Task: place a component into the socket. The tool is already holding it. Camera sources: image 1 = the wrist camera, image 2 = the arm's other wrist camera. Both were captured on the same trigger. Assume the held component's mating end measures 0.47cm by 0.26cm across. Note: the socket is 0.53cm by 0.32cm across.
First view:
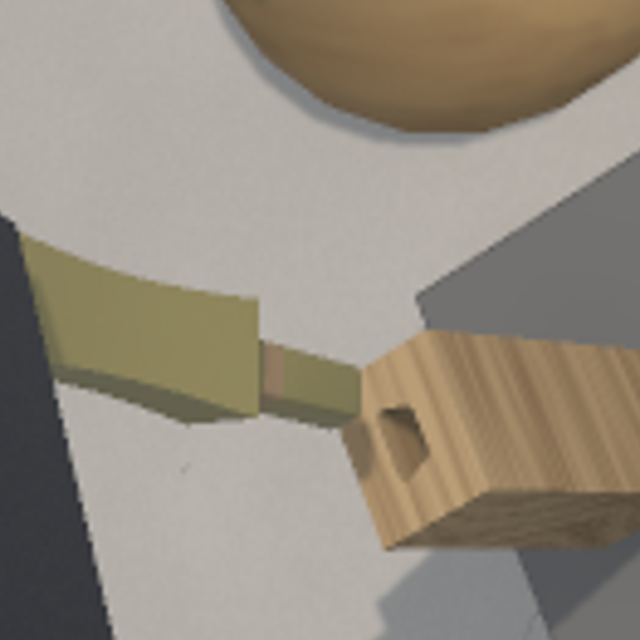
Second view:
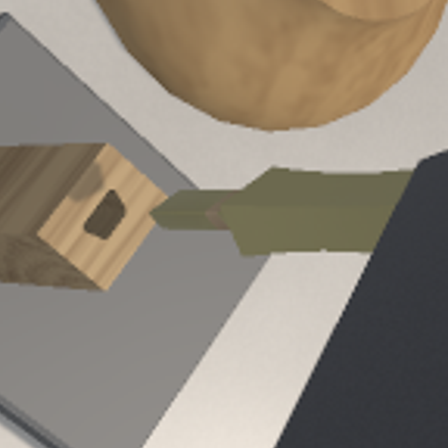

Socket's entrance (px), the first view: (404, 439)
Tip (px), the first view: (345, 394)
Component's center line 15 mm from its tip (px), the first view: (207, 358)
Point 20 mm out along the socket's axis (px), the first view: (215, 431)
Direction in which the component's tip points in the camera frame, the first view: [0.66, 0.26, 0.70]
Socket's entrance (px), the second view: (106, 216)
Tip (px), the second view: (169, 211)
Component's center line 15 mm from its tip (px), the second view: (268, 211)
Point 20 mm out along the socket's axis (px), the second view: (213, 219)
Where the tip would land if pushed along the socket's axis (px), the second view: (131, 210)
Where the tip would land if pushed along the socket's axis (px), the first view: (411, 398)
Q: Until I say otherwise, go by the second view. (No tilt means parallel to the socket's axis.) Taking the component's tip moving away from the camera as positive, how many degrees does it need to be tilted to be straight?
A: 7°
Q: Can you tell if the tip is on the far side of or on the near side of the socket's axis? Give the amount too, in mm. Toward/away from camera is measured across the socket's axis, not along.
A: 3 mm to the far side
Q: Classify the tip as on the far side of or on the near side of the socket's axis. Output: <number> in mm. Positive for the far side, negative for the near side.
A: +3
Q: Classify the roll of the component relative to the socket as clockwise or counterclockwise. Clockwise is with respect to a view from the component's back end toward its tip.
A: Clockwise
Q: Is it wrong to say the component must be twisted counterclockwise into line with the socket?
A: No
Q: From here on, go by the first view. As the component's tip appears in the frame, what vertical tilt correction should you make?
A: Tip tilted up
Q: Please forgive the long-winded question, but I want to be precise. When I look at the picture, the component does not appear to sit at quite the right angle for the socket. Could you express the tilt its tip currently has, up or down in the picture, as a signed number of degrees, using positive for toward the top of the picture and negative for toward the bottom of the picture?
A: -6°
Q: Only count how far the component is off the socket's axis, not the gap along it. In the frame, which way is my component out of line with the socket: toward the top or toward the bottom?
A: top
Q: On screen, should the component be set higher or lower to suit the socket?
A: lower
